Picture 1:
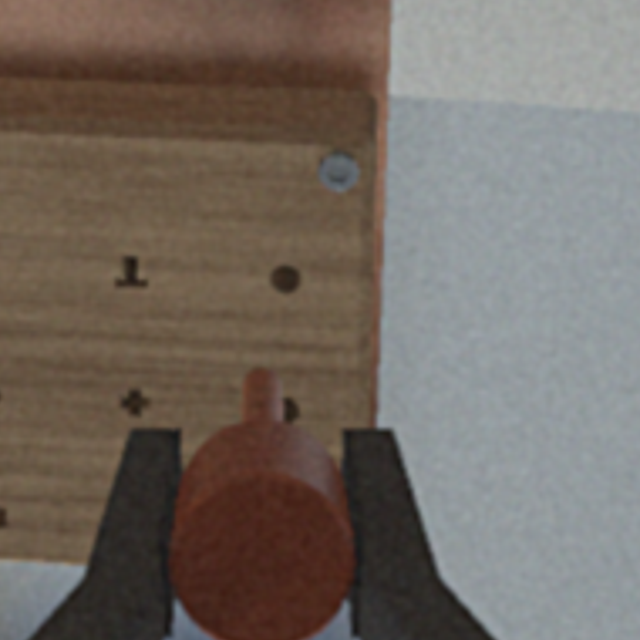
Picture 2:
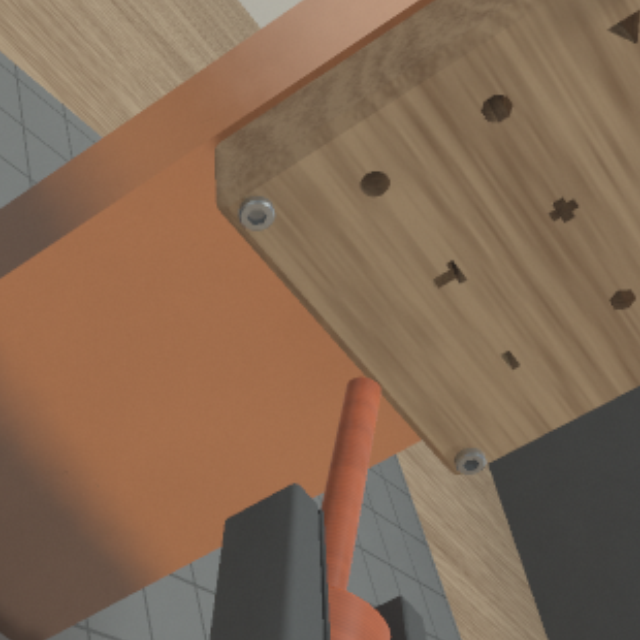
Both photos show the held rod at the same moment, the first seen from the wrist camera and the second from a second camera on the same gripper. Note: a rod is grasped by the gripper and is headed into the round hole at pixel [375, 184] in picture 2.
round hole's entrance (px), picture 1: (285, 279)
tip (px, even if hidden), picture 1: (261, 385)
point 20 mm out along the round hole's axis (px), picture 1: (275, 347)
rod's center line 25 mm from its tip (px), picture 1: (261, 457)
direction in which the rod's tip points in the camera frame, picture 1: [0.00, -0.05, 1.00]
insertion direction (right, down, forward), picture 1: [0.09, -0.30, 0.95]
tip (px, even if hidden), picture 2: (364, 386)
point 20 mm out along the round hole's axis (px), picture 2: (393, 253)
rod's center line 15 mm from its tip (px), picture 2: (347, 473)
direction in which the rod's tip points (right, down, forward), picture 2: [0.20, -0.62, 0.76]
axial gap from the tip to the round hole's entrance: 43.9 mm
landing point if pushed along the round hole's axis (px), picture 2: (329, 210)
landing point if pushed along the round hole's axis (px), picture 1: (288, 227)
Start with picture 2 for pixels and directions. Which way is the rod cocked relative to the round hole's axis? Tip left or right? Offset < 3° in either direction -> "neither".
right
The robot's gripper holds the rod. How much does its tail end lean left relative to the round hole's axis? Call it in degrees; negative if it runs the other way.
15
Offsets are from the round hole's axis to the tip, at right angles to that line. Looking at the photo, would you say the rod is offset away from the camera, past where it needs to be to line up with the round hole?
Yes
